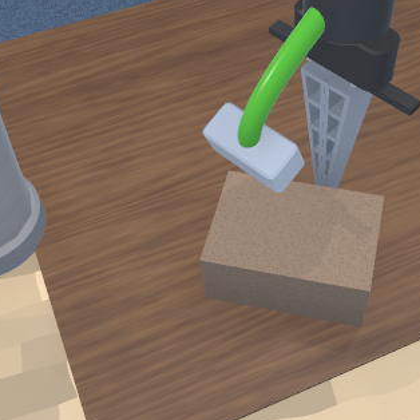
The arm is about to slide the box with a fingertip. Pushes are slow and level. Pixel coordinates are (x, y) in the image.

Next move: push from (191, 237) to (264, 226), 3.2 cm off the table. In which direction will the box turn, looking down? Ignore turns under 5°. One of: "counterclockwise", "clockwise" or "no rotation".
clockwise
